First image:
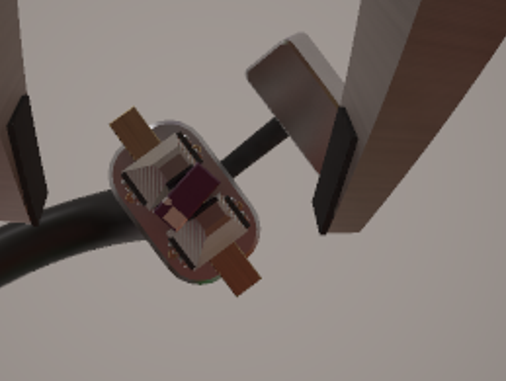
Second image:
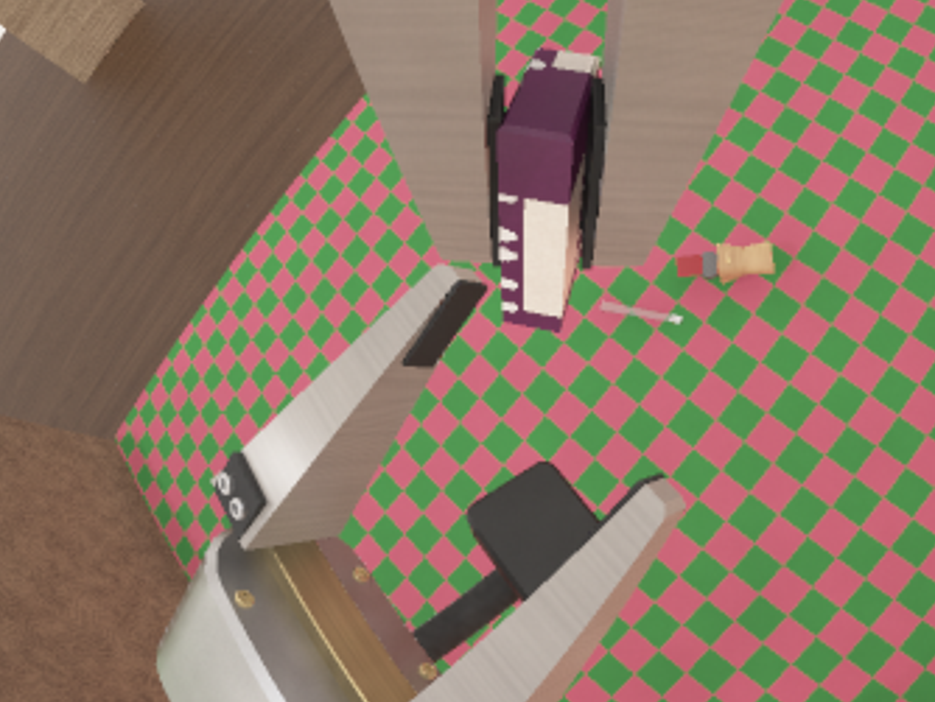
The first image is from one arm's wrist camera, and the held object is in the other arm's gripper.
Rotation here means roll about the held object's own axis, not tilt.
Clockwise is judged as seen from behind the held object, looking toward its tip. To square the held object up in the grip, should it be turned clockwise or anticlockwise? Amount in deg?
Anticlockwise, 12°

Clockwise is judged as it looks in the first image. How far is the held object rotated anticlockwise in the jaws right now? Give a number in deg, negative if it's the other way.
12

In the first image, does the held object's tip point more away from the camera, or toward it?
Toward

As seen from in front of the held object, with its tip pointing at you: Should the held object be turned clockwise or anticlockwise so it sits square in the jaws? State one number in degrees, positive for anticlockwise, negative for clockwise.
-12

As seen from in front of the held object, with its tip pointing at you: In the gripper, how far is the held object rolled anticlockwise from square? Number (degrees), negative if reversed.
12
